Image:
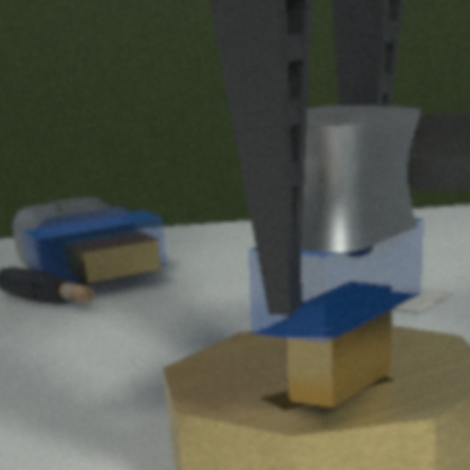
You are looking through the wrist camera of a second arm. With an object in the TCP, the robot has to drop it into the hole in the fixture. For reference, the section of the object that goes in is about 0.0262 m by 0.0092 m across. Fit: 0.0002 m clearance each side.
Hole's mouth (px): [328, 388]
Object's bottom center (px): [341, 386]
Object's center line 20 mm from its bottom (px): [341, 282]
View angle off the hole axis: 70.4°
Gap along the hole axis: 1.5 mm
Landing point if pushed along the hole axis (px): [342, 394]
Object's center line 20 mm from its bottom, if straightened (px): [337, 284]

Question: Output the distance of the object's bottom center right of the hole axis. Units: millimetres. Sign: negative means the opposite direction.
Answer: 2.7

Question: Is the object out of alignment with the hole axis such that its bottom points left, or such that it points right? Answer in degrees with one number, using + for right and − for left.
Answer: -2.3

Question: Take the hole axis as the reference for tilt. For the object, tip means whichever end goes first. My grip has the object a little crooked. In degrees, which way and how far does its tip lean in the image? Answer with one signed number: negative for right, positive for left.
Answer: 2.3°

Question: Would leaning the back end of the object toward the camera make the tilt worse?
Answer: No

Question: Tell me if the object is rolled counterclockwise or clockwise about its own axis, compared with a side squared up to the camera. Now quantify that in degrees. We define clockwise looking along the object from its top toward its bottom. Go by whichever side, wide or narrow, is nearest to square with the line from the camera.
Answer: 26.8° clockwise

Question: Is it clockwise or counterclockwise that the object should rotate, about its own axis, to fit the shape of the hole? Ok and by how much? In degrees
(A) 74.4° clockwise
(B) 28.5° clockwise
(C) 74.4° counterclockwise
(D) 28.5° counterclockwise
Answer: B

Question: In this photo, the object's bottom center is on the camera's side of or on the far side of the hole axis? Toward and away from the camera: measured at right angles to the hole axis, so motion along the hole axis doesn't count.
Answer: Camera's side

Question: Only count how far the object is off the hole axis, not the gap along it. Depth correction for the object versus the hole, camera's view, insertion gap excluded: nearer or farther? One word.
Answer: farther

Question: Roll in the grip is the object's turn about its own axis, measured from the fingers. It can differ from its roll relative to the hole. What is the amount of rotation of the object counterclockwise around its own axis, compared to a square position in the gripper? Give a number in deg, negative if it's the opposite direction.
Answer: -11.4
